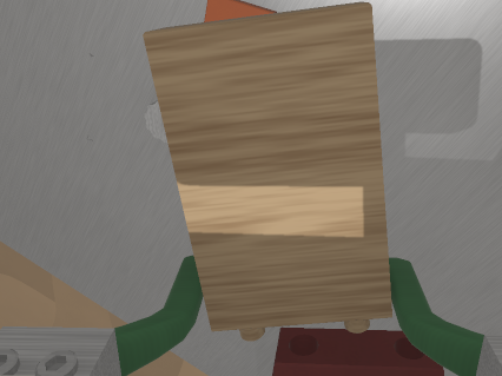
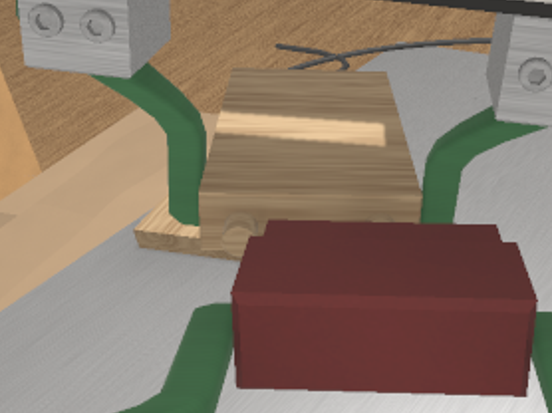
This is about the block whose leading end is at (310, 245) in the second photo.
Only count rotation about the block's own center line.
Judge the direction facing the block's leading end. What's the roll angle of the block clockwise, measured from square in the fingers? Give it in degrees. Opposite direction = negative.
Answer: -2

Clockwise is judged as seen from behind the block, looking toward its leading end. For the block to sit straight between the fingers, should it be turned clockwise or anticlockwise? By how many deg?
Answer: Anticlockwise, 2°
